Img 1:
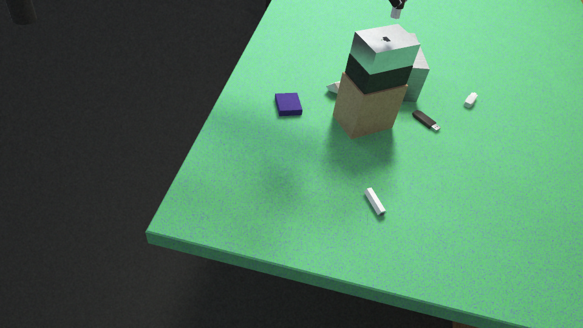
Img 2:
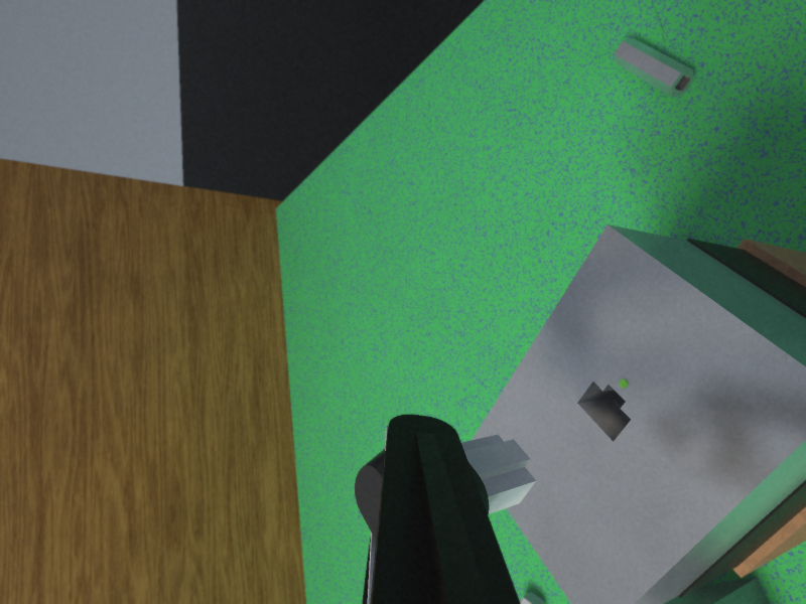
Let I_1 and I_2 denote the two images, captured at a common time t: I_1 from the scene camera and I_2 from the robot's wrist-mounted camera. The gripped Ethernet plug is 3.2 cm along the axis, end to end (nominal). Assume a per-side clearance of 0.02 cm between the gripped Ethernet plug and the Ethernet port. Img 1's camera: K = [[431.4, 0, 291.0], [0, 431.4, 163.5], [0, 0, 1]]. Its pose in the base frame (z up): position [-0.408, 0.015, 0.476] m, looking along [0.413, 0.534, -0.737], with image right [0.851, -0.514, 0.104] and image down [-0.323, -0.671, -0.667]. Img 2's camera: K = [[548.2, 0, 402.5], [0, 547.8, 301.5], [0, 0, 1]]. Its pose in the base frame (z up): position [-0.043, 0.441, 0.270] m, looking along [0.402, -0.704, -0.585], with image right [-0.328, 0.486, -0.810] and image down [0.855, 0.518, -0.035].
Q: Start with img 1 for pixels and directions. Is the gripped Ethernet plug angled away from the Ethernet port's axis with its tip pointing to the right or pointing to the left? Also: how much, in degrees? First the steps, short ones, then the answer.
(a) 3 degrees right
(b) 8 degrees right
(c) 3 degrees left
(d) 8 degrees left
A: Tip at [394, 17]
10 mm back along its center line: [396, 10]
If it were straight, that would be at [396, 10]
The difference has a component of 0.4 px to the left
At about 0.75 px/mm, that's 0.4 / 0.75 = 0.5 mm
Its back end leans asin(0.5 / 10) = 3° that way, so its tip points to the right
So: a

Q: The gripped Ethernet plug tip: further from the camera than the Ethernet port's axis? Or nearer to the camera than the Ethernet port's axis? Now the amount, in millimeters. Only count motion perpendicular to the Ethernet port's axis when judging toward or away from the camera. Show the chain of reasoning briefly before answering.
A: Img 1: tip at [394, 17], Ethernet port at [386, 39]
Img 2: tip at [509, 467], Ethernet port at [602, 410]
Let g be the gap along the axis, d the offset away from img 1's camera, and s the offset to the right in img 1
s ≈ 1.9 mm
In img 1 it looks 30.2 mm out along the axis: 0.87 g + 0.49 d = 30.2
In img 2 it looks 8.4 mm across the axis (down is positive): 1.0 d - 0.09 s = 8.4
Solving: g = 29.9 mm, d = 8.6 mm
So: Further, 8.6 mm

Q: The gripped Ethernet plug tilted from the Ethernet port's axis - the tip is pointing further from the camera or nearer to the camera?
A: Nearer

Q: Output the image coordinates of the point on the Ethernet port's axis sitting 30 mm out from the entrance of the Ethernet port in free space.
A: [392, 19]

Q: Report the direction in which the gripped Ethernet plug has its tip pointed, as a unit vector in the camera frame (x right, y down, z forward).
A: [-0.07, 0.71, 0.70]

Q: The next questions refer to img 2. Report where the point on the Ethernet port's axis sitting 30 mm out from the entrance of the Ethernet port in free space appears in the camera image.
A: [511, 423]

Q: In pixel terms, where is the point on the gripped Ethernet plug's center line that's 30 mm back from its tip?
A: [387, 503]

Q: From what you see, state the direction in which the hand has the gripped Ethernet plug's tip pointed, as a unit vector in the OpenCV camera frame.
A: [0.77, 0.00, 0.63]

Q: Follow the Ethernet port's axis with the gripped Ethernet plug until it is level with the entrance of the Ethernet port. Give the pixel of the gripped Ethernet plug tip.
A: [600, 449]

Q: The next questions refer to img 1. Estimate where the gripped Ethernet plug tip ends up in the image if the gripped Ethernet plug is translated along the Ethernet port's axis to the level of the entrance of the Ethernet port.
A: [388, 36]

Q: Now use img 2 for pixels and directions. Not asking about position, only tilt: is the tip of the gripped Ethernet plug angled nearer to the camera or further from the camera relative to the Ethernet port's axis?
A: Further

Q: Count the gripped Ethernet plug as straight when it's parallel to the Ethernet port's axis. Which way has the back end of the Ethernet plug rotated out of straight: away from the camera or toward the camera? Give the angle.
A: Toward the camera, 3°
